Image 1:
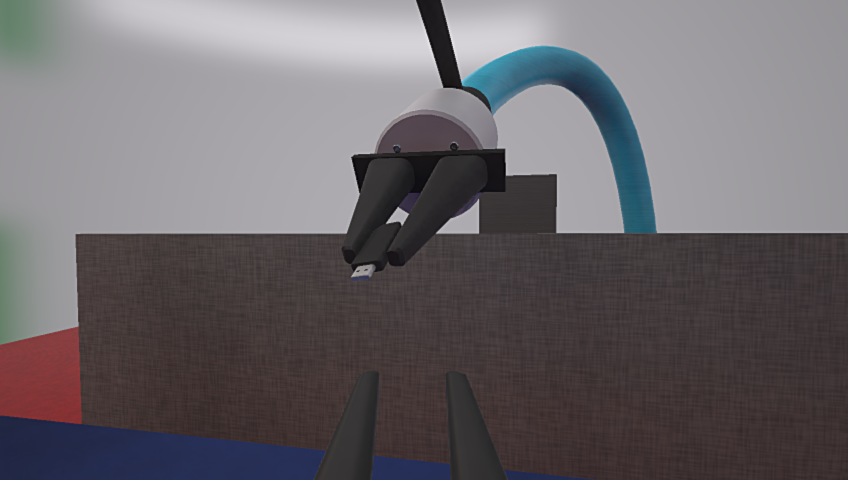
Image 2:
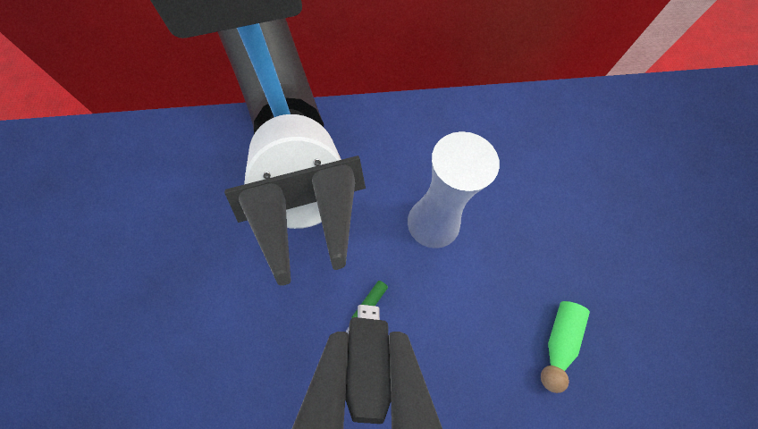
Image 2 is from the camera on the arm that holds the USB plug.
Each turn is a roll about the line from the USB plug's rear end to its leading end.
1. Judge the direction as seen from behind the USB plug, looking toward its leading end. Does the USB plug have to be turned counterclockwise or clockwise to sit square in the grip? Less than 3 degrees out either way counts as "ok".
counterclockwise

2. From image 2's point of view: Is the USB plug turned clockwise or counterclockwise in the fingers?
clockwise
